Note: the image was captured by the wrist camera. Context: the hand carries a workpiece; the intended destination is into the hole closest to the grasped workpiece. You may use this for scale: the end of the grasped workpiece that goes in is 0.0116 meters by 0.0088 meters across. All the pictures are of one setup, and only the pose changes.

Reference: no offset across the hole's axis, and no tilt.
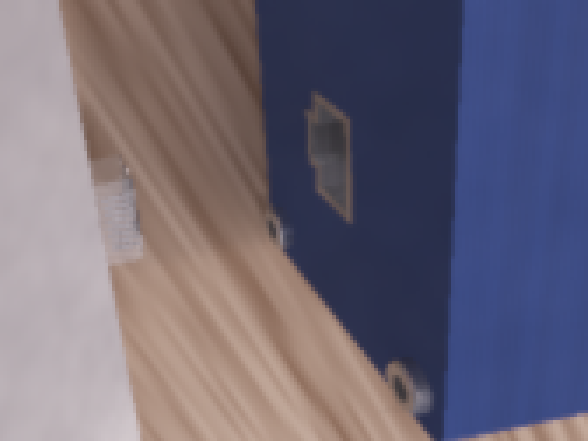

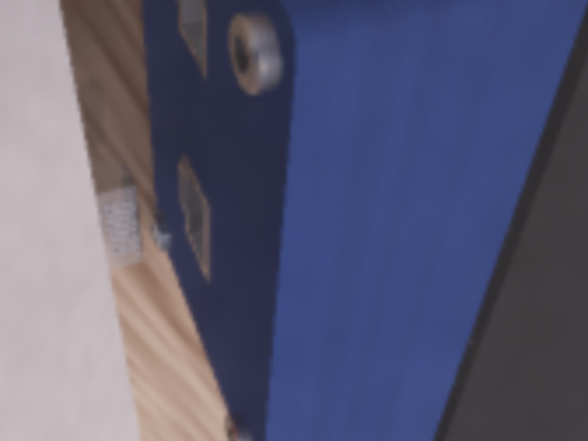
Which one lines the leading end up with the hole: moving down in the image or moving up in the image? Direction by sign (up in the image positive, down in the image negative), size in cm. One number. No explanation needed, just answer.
-0.27
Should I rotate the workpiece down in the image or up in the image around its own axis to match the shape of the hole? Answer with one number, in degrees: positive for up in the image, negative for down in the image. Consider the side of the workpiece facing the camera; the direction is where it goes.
-11
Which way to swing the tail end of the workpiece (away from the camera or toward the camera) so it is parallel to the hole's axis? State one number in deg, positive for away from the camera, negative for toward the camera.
2

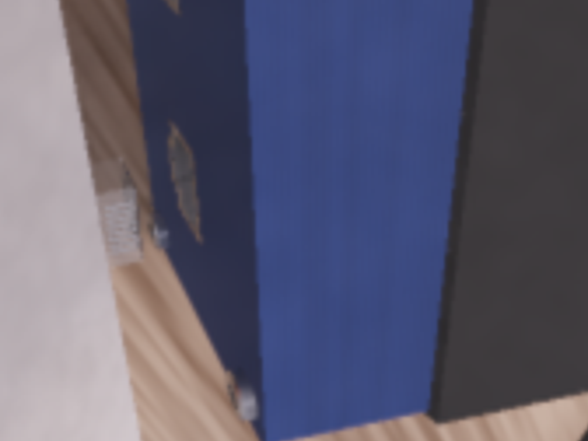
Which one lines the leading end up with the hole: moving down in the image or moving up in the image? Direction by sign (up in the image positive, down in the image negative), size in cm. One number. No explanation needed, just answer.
0.18
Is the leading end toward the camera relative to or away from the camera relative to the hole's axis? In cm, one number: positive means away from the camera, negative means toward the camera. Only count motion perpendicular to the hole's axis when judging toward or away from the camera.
-0.64
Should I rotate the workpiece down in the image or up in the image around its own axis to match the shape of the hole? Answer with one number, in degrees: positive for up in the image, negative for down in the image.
2
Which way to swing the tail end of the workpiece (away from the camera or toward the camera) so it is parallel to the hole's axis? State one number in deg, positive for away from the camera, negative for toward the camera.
1

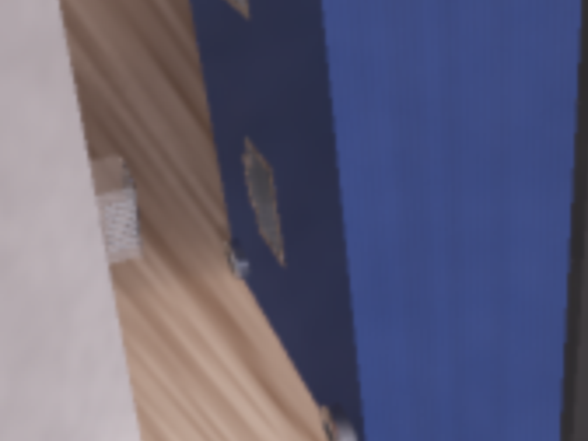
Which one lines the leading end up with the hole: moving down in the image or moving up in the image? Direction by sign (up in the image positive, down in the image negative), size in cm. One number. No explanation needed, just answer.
-0.38
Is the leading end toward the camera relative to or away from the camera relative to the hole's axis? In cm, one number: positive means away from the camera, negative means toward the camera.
-0.13
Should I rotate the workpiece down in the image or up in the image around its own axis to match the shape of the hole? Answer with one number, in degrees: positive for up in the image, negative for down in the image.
11
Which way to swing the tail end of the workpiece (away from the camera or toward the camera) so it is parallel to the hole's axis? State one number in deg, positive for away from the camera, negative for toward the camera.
4

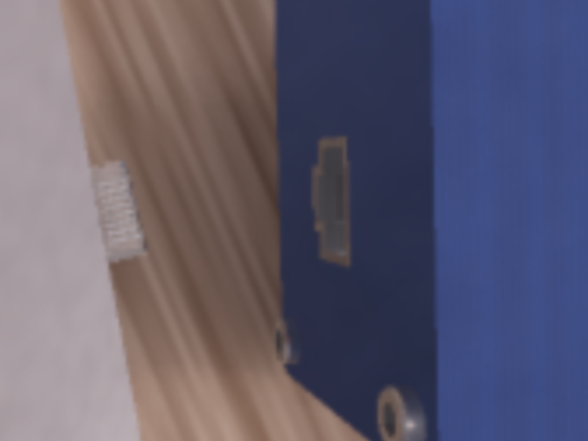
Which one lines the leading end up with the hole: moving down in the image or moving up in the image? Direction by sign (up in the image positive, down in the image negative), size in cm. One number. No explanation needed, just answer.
-0.03
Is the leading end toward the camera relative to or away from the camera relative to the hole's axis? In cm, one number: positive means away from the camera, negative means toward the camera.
0.47
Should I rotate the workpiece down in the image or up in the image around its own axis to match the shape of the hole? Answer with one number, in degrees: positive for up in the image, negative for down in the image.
0
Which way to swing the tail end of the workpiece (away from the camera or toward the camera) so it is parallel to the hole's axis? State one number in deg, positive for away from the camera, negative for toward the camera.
2

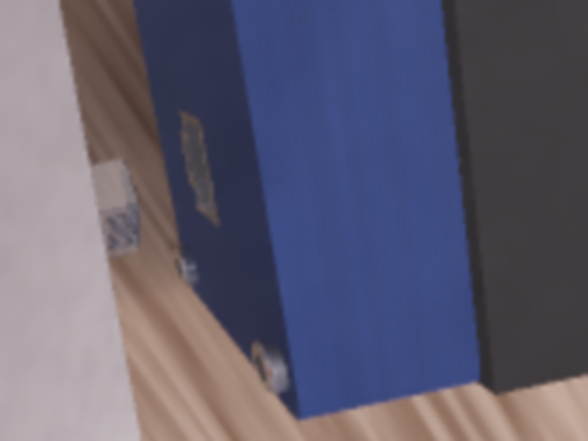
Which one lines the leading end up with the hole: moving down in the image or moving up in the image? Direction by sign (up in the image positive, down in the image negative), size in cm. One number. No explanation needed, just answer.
0.28
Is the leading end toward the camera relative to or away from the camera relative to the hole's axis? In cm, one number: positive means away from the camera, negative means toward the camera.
-0.77
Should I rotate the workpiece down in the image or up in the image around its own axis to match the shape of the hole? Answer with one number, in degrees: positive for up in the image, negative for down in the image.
40
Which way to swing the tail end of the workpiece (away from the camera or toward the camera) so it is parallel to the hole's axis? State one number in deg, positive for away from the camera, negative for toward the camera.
0

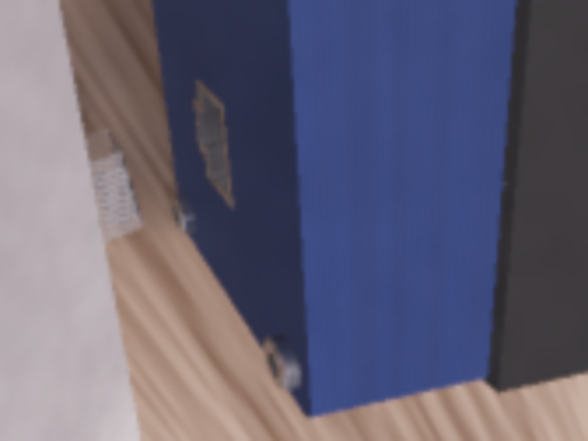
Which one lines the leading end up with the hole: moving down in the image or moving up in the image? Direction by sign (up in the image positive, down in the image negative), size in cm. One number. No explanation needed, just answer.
0.14
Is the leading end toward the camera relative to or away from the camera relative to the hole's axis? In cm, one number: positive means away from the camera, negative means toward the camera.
-0.22
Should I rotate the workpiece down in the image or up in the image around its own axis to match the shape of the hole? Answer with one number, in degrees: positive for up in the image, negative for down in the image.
4
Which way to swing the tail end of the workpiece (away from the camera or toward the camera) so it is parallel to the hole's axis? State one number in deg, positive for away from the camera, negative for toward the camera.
-1

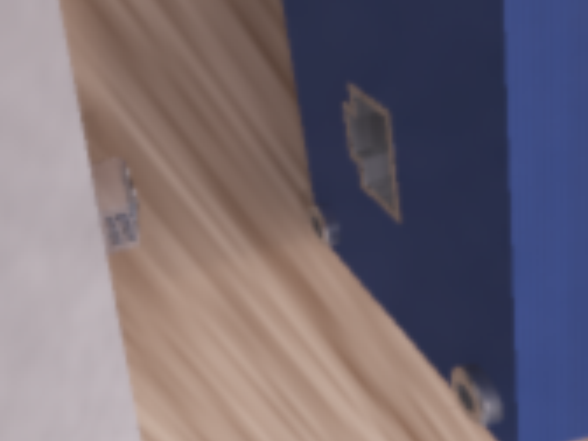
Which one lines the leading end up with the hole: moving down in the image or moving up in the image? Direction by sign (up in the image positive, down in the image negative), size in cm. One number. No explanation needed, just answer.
-0.28
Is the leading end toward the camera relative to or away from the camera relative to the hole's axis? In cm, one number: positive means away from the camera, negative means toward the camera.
0.42
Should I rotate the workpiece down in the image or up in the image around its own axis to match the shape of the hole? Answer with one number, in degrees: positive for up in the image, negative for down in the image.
31
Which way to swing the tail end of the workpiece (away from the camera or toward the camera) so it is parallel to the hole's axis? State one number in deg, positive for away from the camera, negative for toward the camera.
2
